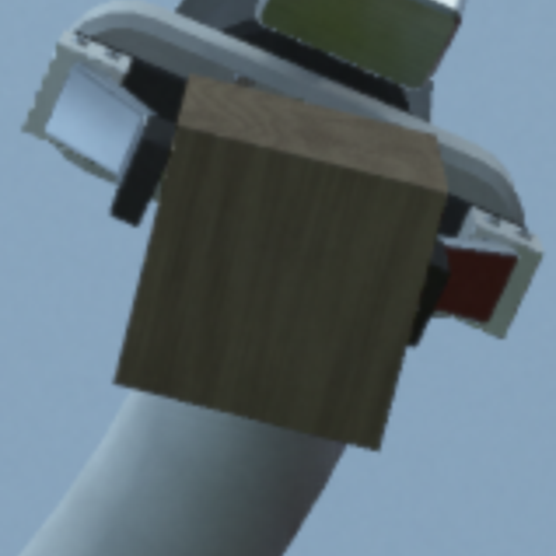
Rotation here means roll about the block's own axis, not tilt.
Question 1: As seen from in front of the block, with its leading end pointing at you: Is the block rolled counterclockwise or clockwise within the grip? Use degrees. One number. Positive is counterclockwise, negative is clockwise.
10
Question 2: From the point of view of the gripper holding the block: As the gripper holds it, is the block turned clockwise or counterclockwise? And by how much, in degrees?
Clockwise, 10°
